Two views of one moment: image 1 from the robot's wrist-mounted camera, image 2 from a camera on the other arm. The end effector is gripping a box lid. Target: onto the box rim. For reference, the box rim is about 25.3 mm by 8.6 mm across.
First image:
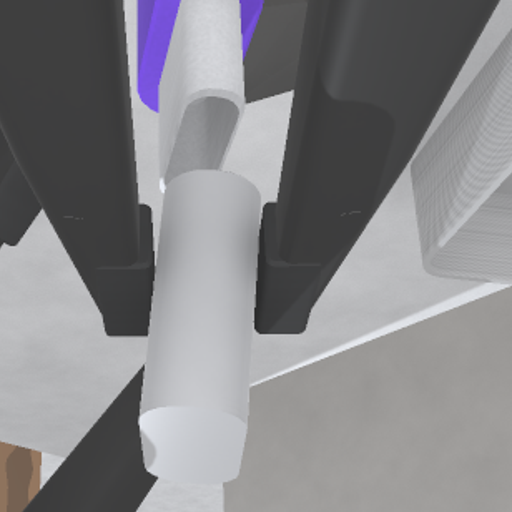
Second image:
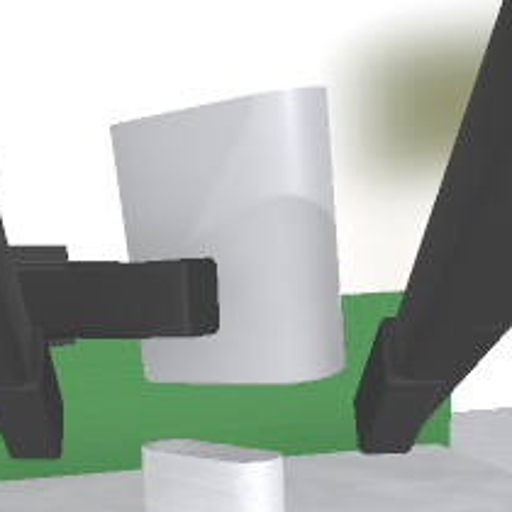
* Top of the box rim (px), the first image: (199, 149)
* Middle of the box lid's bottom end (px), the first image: (210, 233)
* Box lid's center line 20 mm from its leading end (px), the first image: (200, 357)
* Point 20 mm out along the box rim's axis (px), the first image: (202, 270)
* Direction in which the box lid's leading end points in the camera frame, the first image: [0.09, -0.93, 0.37]
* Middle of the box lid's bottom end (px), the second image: (241, 373)
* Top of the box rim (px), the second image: (209, 449)
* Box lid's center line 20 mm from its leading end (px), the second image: (225, 221)
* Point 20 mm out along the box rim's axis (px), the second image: (201, 306)
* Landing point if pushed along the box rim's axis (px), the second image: (244, 450)
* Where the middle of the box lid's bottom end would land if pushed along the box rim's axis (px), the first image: (208, 171)
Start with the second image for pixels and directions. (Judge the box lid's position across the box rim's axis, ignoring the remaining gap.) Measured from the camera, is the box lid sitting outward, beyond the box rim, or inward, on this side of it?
Inward
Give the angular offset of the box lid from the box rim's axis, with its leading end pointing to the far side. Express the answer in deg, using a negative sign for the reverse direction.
4.4
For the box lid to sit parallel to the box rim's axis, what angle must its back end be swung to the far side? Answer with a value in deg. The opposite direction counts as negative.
4.4
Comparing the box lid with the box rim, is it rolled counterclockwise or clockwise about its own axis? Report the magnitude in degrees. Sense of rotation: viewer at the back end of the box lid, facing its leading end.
11.7° counterclockwise
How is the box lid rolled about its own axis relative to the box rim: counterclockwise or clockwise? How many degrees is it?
11.7° counterclockwise
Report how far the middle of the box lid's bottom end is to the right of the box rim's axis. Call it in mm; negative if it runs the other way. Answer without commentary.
5.0
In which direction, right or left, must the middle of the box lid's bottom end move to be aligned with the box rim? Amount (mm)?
5.0 mm left
